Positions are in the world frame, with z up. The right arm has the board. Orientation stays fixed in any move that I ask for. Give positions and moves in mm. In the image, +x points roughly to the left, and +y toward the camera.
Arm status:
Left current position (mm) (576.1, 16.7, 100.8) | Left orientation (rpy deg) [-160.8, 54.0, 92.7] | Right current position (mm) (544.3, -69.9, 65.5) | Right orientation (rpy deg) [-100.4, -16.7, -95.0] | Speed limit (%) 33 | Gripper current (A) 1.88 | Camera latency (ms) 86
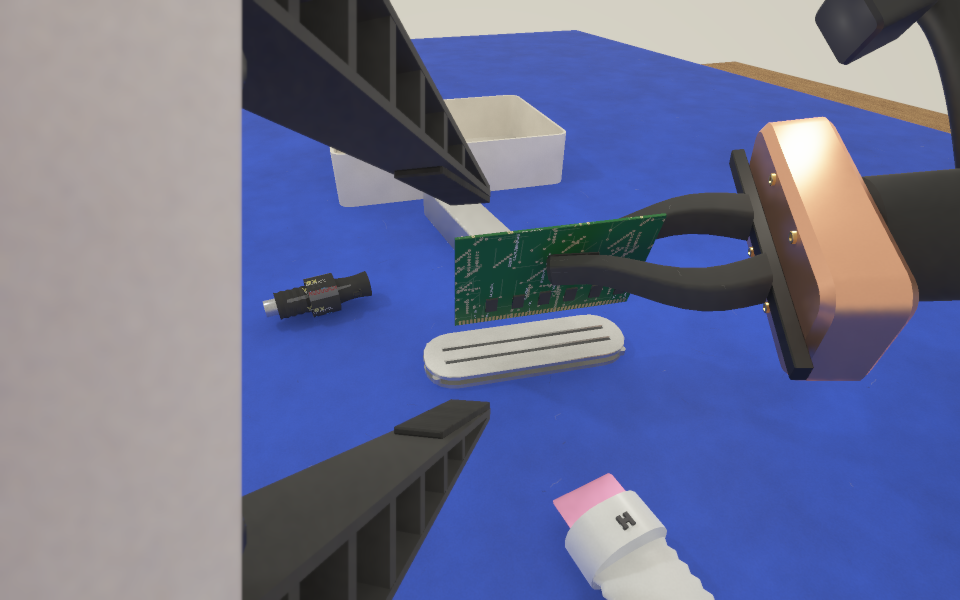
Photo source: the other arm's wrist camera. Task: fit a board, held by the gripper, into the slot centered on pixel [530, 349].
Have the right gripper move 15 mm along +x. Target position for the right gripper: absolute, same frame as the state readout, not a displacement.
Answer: (559.3, -69.9, 65.5)
